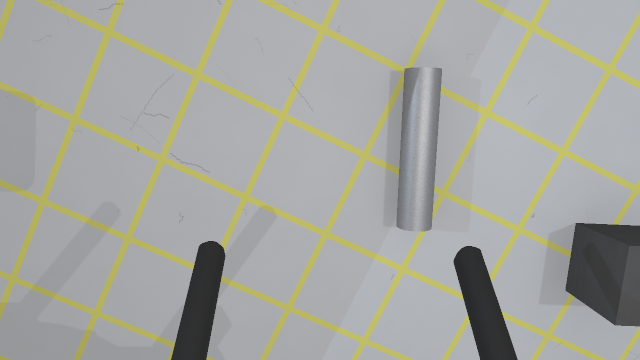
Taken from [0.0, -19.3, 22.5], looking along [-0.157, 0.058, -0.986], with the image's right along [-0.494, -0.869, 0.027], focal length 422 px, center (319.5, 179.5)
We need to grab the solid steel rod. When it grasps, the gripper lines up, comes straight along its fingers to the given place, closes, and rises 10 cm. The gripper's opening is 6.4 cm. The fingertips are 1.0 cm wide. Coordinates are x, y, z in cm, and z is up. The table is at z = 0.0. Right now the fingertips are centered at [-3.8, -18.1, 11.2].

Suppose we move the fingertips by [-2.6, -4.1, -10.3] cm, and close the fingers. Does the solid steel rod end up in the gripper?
Yes.

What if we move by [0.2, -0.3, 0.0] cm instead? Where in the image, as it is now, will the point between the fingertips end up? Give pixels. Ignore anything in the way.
[344, 239]

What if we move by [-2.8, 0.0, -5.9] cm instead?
[362, 260]

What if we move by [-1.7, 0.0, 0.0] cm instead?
[369, 300]

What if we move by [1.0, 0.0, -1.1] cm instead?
[322, 211]

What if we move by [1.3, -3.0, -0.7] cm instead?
[407, 157]

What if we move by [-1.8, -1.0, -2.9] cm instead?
[383, 253]

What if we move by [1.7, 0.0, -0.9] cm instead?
[310, 194]
